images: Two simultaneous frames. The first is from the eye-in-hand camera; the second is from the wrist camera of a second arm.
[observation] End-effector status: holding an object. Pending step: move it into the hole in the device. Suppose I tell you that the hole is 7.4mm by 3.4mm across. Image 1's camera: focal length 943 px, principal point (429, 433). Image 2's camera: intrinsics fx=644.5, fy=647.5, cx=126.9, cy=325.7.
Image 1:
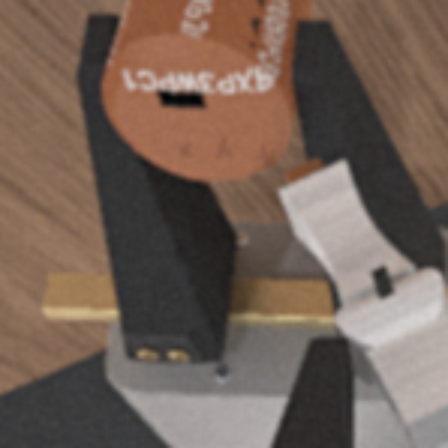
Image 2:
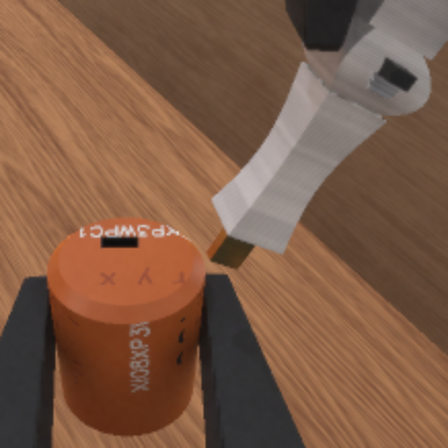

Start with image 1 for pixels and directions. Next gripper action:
Tilt the object's rear end 24° left and 15° away from the camera, pivoting on its tip. Twist it 9° clockwise, as seen from its rear end. Move the object 21.9 mm left and 4.8 mm towards the camera. Then push it straight in.

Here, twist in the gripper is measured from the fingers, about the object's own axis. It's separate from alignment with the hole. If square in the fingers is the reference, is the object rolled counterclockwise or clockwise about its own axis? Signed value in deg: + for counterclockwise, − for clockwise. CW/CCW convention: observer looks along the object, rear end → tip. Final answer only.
10
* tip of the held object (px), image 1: (303, 170)
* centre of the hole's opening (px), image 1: (181, 99)
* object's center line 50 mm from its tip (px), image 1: (423, 370)
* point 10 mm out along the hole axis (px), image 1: (171, 142)
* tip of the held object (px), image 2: (221, 261)
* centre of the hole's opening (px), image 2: (119, 242)
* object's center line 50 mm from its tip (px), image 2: (406, 4)
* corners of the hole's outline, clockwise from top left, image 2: (101, 237), (137, 236), (137, 247), (101, 247)
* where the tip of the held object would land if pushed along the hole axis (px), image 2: (219, 277)
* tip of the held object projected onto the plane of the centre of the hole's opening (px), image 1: (305, 153)
